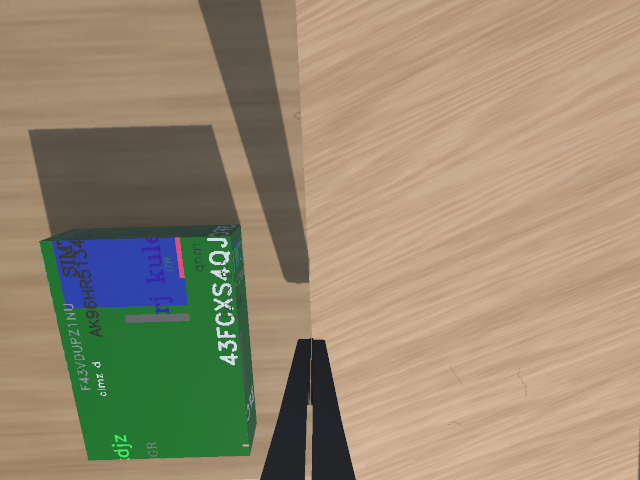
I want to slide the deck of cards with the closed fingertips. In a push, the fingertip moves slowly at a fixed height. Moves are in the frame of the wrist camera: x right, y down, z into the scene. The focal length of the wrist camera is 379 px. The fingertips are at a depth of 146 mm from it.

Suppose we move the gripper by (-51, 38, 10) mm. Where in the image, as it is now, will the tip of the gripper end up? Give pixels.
(186, 432)

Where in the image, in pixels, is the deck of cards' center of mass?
(162, 344)

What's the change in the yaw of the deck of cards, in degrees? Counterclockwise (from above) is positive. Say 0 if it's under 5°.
-31

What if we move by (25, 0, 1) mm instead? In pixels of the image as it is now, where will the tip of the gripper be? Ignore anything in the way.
(374, 344)

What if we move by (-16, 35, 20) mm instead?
(275, 411)

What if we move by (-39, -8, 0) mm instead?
(209, 323)

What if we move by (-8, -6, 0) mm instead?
(290, 329)

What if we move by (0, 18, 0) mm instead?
(311, 392)

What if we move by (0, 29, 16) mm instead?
(312, 402)

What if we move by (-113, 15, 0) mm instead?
(17, 384)
